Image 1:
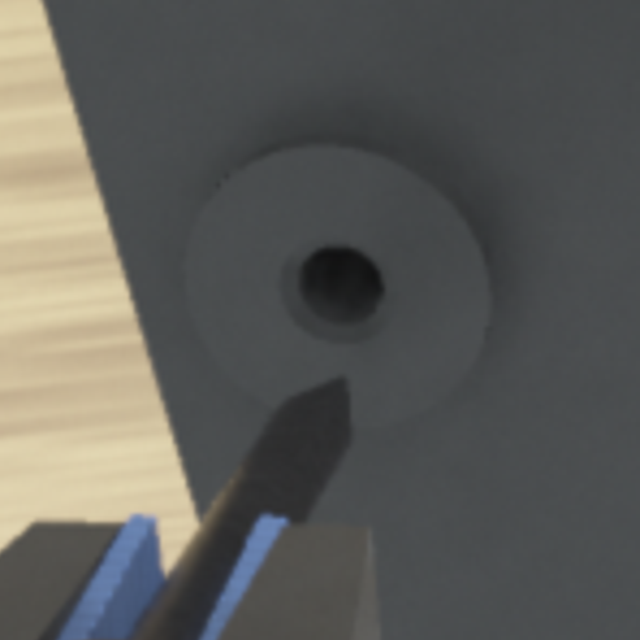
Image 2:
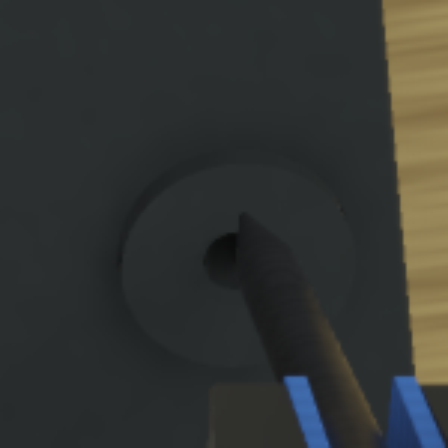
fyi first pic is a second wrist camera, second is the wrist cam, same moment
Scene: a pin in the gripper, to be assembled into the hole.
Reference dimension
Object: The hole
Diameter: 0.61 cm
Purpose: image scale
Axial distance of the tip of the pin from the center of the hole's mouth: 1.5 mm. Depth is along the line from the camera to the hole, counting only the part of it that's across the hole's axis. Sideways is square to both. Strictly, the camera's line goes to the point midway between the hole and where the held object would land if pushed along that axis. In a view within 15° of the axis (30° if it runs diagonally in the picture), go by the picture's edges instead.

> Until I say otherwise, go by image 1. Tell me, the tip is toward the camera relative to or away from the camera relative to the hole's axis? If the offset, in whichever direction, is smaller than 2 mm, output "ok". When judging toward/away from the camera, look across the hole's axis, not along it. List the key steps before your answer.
Image 1: tip at [342, 381], hole at [338, 291]
Image 2: tip at [243, 216], hole at [238, 267]
Let g be the gap along the axis, d the offset away from image 1's camera, and s the offset to the right in image 1
s ≈ 3.0 mm
In image 1 it looks 5.6 mm out along the axis: 0.42 g + 0.91 d - 0.02 s = 5.6
In image 2 it looks -4.1 mm out along the axis: 0.57 g - 0.58 d - 0.58 s = -4.1
Solving: g = 1.5 mm, d = 5.5 mm
Final answer: away
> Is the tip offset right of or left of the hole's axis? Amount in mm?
right, 3.0 mm
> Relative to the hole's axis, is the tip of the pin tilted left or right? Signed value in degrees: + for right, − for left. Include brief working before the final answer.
Tip at [342, 381]
30 mm back along its center line: [217, 581]
If it were straight, that would be at [248, 581]
The difference has a component of 27.9 px left
At about 16.9 px/mm, that's 27.9 / 16.9 = 1.7 mm
Its tail end leans asin(1.7 / 30) = 3° that way, so its tip points right
Final answer: +3
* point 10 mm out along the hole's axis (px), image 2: [258, 334]
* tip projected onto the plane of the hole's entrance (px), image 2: [241, 207]
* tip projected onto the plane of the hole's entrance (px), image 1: [346, 372]
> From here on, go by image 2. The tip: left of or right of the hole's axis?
right
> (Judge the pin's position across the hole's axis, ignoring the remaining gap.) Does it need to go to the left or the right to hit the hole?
left
